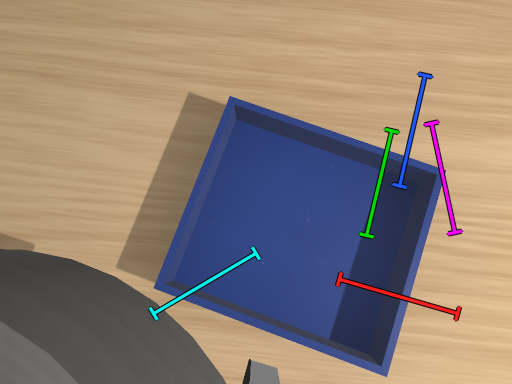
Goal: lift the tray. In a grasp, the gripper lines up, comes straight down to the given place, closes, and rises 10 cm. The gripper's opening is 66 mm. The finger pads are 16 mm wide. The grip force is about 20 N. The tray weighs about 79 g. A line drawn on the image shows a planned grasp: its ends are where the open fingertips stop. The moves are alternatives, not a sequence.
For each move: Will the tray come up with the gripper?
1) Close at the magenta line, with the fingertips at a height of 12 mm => No.
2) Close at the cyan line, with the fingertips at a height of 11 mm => Yes.
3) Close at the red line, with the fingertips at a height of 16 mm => Yes.
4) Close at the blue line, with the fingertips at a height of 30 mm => No.
